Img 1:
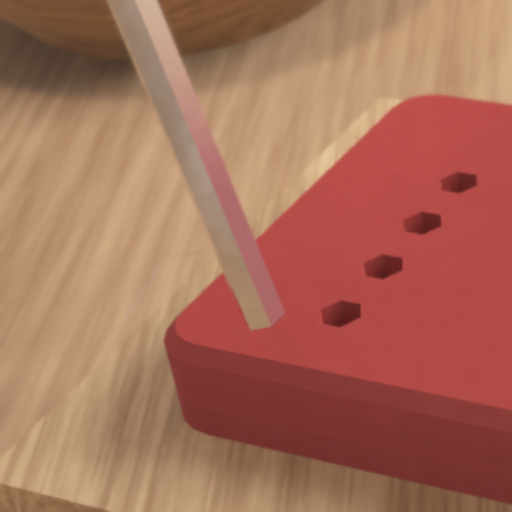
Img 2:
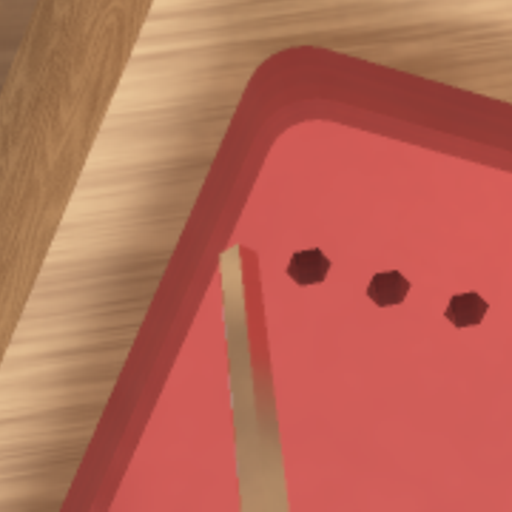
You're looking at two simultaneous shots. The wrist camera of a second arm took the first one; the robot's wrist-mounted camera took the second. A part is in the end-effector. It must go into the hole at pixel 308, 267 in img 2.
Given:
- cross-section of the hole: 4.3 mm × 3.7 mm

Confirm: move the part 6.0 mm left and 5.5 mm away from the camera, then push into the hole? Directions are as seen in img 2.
Not yet. That move goes the wrong way. Swing the part's back end 9° away from the camera, pivoting on its tip. Roll it 22° clockwise, as seen from its back end. Shift the part 6.0 mm right and 5.5 mm away from the camera. Then slide it straight in.
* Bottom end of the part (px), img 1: [265, 318]
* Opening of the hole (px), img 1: [340, 313]
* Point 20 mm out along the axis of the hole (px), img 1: [303, 123]
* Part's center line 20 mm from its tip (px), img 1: [184, 125]
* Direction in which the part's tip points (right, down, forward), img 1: [0.21, 0.84, 0.50]
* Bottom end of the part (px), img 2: [238, 262]
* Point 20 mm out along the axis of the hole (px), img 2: [337, 442]
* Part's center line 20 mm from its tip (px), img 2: [253, 410]
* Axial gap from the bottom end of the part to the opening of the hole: 4.6 mm
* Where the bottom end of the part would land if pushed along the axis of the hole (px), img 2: [234, 226]
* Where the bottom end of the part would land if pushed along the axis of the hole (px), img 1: [274, 361]
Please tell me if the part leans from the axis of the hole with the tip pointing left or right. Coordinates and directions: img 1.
Right
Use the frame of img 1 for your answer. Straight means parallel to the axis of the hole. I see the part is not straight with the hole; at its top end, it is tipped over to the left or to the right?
It is tipped to the left.
